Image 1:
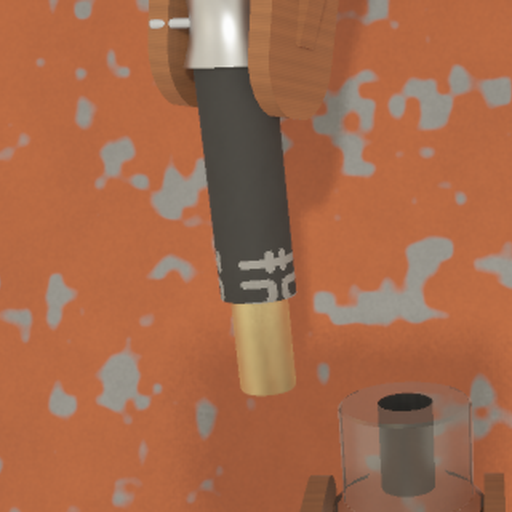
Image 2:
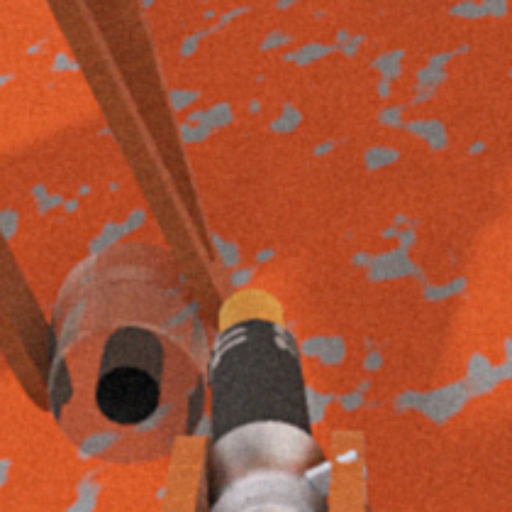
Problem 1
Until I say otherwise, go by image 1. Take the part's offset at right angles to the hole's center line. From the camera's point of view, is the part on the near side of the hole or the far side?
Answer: The near side.
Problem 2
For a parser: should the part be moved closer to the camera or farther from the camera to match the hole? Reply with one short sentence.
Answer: It should be moved farther from the camera.
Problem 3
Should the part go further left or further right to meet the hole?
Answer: right
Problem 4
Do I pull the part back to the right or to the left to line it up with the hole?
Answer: right
